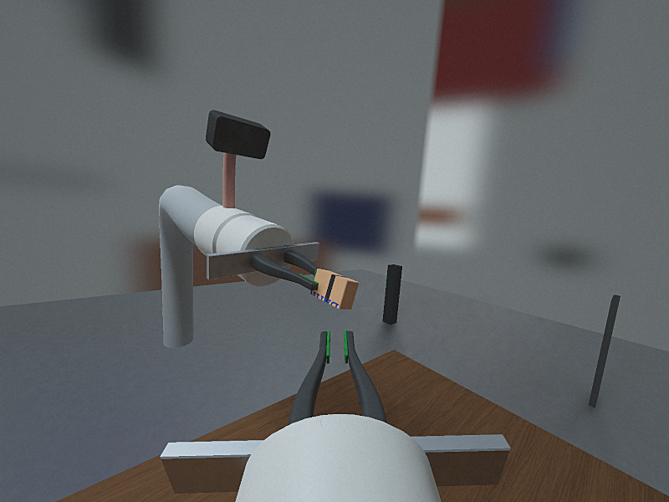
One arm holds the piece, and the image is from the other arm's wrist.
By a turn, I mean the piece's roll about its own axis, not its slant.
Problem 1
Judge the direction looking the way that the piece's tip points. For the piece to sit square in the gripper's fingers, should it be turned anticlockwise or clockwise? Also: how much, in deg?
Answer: 17° clockwise
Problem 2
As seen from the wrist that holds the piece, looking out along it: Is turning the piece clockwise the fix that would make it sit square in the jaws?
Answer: Yes
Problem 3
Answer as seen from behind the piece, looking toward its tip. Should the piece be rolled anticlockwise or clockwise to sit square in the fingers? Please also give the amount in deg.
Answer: 17° clockwise
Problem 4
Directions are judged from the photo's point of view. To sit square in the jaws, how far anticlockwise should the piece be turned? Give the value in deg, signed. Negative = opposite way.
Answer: +17
